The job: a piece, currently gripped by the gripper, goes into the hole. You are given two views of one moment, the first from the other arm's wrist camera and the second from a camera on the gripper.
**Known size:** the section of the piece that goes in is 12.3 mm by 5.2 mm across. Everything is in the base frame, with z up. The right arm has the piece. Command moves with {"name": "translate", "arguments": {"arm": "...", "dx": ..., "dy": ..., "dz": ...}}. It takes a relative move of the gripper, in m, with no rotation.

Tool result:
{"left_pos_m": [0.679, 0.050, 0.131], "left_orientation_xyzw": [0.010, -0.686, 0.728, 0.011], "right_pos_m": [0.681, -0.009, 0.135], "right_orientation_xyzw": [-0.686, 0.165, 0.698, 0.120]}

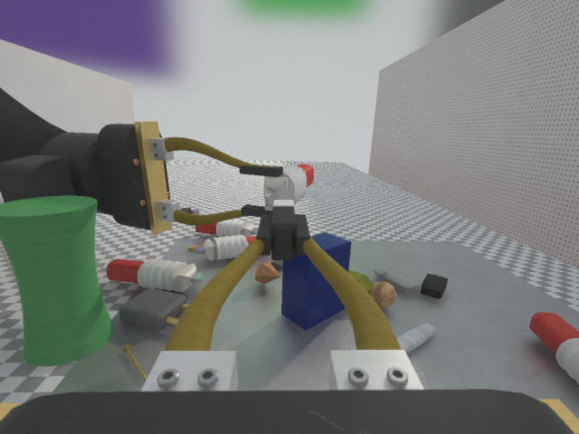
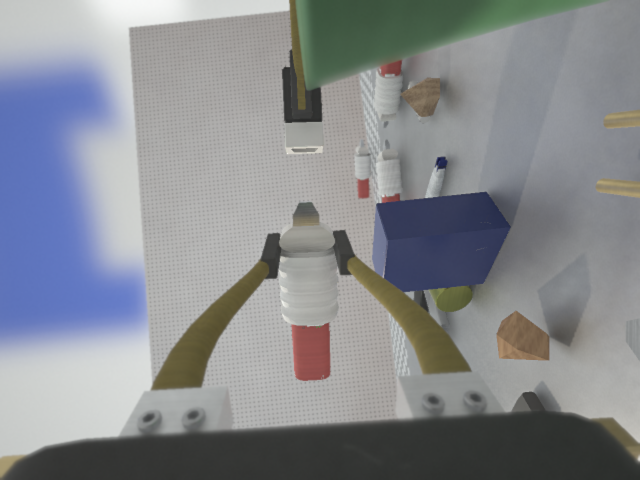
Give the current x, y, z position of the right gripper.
[0.681, -0.009, 0.135]
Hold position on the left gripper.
{"name": "translate", "arguments": {"arm": "left", "dx": 0.000, "dy": 0.000, "dz": 0.000}}
